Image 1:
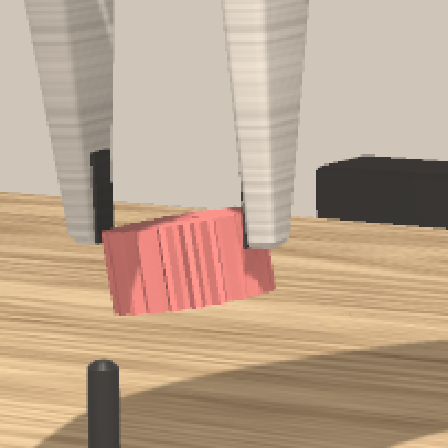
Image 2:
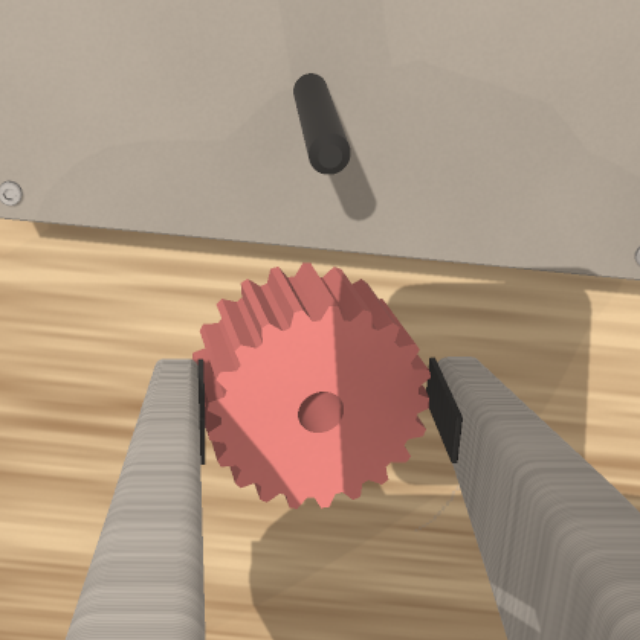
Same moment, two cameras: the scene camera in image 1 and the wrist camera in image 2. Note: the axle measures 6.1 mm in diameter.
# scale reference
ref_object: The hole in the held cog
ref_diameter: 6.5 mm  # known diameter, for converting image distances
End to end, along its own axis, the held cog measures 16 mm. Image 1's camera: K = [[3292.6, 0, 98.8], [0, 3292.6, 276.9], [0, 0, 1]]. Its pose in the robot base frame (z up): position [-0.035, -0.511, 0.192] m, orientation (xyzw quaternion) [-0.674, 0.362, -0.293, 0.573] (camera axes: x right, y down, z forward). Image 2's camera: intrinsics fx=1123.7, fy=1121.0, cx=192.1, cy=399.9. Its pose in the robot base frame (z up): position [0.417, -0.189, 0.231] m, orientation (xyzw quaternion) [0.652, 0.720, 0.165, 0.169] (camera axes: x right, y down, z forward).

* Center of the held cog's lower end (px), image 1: [194, 300]
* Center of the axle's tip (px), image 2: [330, 156]
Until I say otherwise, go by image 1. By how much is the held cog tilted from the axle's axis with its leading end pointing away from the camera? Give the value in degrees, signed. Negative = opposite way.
-5
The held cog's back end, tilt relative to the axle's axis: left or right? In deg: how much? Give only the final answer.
Left, 8°
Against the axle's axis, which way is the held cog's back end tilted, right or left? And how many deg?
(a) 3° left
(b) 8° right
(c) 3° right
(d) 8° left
d
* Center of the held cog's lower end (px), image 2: [296, 362]
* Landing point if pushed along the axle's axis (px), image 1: [195, 334]
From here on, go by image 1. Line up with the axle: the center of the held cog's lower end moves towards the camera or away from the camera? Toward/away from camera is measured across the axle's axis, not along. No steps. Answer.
Towards
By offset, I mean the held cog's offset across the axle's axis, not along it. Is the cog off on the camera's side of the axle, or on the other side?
the other side
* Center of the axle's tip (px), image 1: [102, 360]
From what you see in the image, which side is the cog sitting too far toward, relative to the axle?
The right
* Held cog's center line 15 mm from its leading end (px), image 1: [182, 223]
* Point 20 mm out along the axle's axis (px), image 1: [100, 254]
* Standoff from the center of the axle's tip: 6.7 mm
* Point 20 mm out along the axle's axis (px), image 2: [342, 198]
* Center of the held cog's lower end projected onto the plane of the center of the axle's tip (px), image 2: [293, 343]
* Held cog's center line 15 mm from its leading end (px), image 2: [319, 409]
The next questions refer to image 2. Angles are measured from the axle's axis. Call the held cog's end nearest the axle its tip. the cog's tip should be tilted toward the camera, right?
no
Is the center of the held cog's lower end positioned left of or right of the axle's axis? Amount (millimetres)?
Left, 10.4 mm
